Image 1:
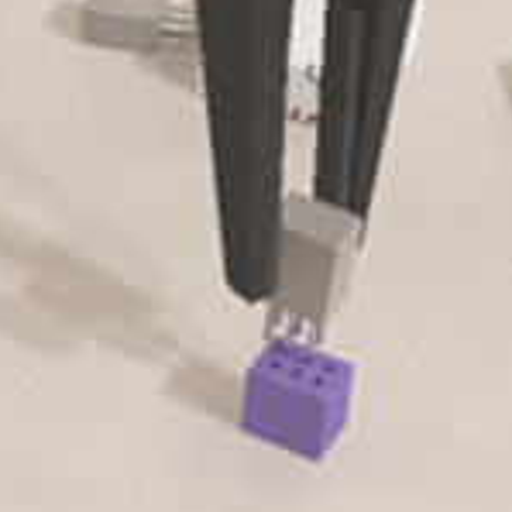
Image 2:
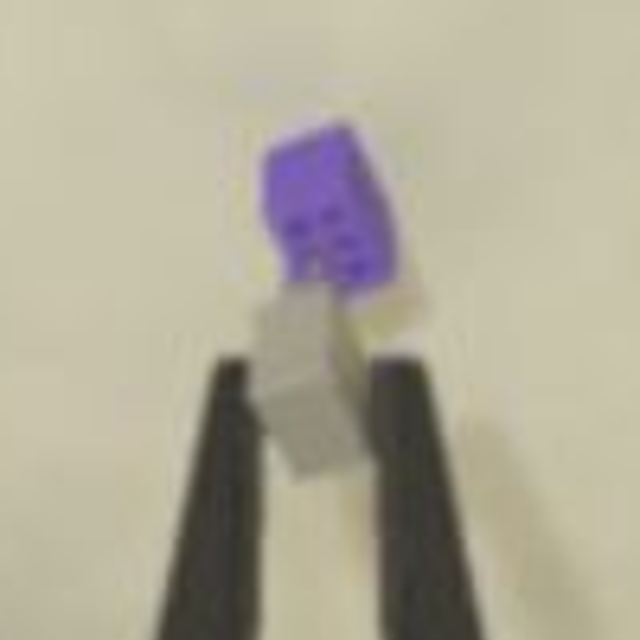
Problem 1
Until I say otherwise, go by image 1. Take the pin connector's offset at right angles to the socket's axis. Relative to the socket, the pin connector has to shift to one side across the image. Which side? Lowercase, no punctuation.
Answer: right
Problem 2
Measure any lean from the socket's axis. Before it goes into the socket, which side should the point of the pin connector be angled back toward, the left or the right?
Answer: It should be angled back toward the right.
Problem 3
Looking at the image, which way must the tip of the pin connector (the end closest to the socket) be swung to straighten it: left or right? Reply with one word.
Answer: right
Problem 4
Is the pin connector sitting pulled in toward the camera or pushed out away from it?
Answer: Pushed out away from the camera, 3.9 mm.
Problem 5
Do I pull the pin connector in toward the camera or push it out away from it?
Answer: Pull it in toward the camera, 3.9 mm.
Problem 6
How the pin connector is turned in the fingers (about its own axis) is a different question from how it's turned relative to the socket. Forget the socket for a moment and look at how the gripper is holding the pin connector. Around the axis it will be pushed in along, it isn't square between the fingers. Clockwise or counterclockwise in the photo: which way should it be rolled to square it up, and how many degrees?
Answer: clockwise, 23.3 degrees
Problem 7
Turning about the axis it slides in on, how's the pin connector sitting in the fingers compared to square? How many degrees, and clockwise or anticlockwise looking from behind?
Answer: 23.3 degrees anticlockwise
